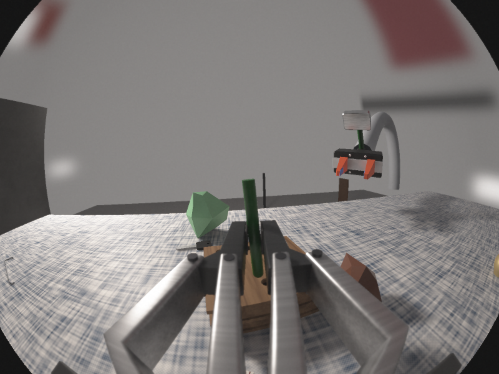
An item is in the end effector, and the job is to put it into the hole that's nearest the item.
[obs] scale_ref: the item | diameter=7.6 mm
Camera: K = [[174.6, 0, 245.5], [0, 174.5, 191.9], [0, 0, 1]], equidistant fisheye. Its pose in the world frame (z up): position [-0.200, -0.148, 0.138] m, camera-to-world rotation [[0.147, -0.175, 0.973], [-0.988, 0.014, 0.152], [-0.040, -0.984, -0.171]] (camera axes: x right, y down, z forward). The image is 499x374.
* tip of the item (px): [258, 276]
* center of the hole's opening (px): [267, 281]
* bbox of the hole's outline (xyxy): [262, 278, 273, 285]
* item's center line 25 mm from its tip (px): [255, 246]
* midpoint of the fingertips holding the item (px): [254, 231]
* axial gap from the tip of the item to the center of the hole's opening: 7.5 mm
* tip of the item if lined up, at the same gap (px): [267, 274]
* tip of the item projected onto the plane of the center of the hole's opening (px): [258, 284]
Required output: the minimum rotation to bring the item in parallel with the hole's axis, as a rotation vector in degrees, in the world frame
[4, 1, 0]
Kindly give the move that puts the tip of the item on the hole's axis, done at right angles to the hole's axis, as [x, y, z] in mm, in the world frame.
[3.6, -6.3, 0.0]
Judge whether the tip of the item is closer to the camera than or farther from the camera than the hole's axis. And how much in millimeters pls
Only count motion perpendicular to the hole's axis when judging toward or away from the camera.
3.2 mm closer
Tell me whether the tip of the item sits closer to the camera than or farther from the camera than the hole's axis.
closer
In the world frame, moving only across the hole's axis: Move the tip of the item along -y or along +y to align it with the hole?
-y
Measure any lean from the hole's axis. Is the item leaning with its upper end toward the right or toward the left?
Its upper end is leaning toward the left.
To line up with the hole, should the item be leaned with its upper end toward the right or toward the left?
Its upper end should be leaned toward the right.
